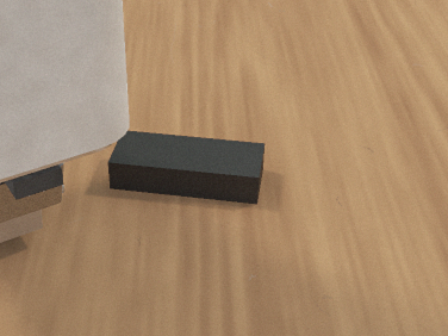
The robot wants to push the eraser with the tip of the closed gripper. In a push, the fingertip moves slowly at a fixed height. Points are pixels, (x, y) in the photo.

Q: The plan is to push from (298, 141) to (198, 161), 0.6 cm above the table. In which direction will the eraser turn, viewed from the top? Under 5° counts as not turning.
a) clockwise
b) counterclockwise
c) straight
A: a
